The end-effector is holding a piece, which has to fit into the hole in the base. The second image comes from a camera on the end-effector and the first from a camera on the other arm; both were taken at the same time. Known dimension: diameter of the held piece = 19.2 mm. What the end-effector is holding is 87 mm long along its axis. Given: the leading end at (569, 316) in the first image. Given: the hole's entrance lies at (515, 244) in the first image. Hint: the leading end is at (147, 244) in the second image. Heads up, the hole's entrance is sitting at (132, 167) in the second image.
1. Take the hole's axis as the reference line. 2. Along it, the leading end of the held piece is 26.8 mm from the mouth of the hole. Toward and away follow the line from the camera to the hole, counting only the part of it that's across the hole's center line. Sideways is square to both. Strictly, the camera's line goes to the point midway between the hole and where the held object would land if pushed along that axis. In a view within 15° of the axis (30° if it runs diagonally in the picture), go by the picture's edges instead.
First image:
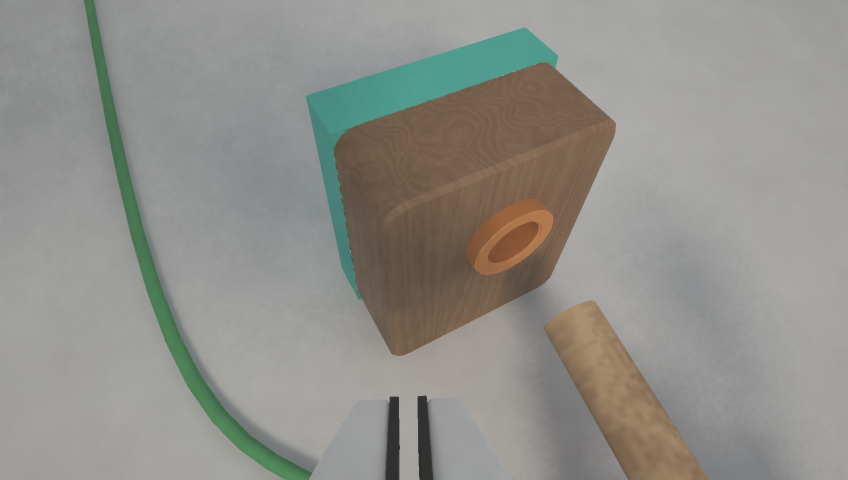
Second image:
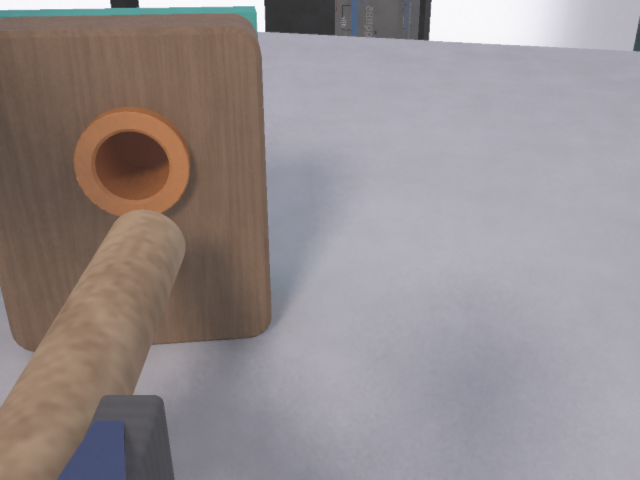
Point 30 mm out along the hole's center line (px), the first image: (571, 315)
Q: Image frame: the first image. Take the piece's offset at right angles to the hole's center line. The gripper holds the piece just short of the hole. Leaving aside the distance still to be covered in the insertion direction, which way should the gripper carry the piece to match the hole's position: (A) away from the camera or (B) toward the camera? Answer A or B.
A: B
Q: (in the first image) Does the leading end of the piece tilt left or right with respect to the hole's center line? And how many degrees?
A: 7° right
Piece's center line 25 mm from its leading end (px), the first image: (611, 386)
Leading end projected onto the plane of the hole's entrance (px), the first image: (522, 256)
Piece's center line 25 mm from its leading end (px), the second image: (121, 297)
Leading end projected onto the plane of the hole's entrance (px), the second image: (157, 204)
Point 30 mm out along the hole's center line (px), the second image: (115, 208)
